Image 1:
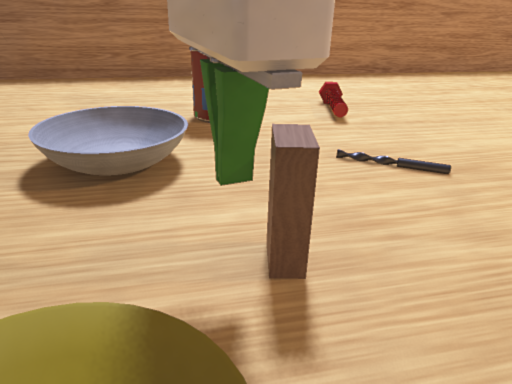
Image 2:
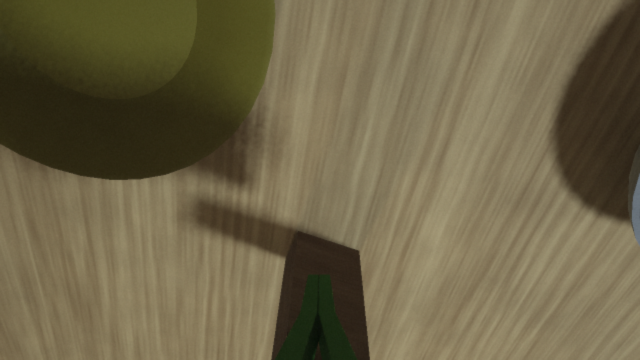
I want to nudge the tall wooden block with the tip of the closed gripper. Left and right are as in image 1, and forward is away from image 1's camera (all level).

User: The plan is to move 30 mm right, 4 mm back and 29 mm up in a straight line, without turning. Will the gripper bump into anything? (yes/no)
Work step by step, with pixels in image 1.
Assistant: Path of the gripper's tip: [234, 179] to [293, 133]
Height above the table: 63 mm to 92 mm
After 15 mm, a finger hits the tall wooden block at [275, 145].
Answer: yes
